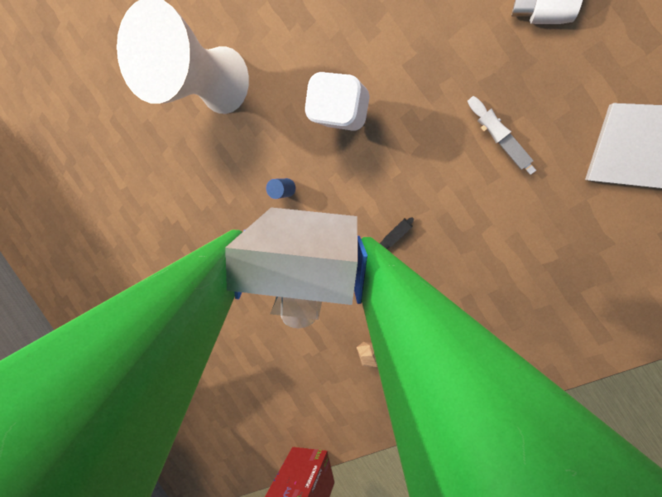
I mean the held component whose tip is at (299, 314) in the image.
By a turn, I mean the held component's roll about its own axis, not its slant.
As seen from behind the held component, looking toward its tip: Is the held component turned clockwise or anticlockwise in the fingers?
clockwise
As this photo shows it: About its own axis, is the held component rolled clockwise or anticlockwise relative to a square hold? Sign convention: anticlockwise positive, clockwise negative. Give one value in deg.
-7.3
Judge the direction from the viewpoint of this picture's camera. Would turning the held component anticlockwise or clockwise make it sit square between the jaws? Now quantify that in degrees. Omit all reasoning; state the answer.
7.3° anticlockwise
